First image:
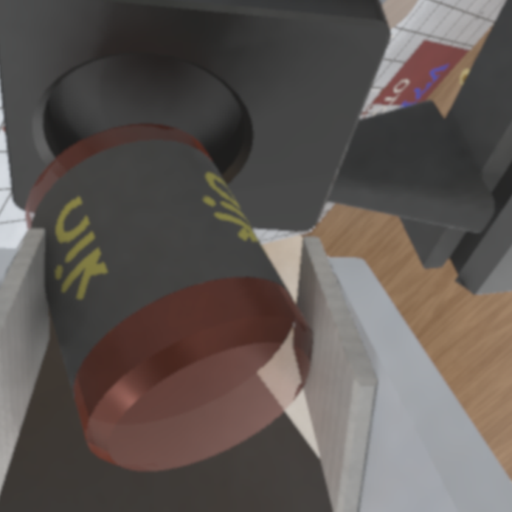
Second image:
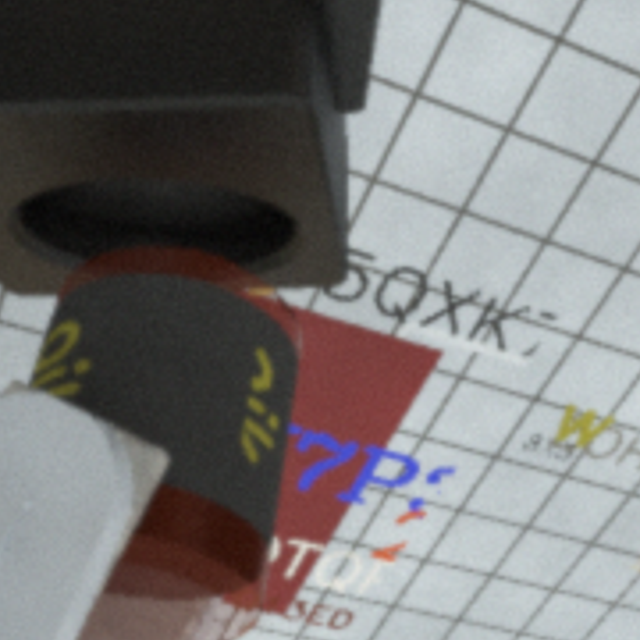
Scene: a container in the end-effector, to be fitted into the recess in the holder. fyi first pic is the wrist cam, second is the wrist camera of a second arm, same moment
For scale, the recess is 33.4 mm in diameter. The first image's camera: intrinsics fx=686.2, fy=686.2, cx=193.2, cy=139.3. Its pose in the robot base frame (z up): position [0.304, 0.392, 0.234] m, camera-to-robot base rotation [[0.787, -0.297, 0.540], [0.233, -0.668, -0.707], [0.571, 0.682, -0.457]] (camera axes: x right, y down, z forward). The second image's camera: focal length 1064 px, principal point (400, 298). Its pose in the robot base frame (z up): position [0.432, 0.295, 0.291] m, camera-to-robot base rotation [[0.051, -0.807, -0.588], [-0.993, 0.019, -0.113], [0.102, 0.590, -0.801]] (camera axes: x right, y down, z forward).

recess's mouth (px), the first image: (143, 139)
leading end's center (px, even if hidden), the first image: (118, 190)
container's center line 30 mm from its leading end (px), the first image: (187, 351)
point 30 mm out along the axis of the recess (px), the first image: (131, 298)
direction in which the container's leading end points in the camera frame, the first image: [-0.37, -0.63, 0.68]
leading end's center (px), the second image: (184, 315)
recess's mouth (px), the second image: (160, 237)
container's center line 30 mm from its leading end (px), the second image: (131, 537)
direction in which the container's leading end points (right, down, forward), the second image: [0.06, -0.78, 0.62]
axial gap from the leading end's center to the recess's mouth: 9 mm
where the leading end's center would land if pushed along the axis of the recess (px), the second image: (186, 246)
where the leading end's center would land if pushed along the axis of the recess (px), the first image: (122, 148)
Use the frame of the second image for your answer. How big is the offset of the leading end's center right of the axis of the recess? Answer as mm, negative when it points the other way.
3
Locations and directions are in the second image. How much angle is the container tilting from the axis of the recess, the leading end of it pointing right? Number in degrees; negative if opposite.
9
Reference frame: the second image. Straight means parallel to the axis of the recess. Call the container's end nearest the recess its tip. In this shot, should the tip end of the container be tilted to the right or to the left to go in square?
It should be tilted to the left.
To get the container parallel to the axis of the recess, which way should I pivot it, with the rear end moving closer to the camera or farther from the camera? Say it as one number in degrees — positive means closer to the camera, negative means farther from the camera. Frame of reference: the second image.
-20
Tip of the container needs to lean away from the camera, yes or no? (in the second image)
No
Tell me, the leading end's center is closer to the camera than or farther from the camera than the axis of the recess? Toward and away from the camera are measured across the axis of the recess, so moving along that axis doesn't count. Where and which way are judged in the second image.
farther
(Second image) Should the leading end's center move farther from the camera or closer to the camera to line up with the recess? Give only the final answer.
closer
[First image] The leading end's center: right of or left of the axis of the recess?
left
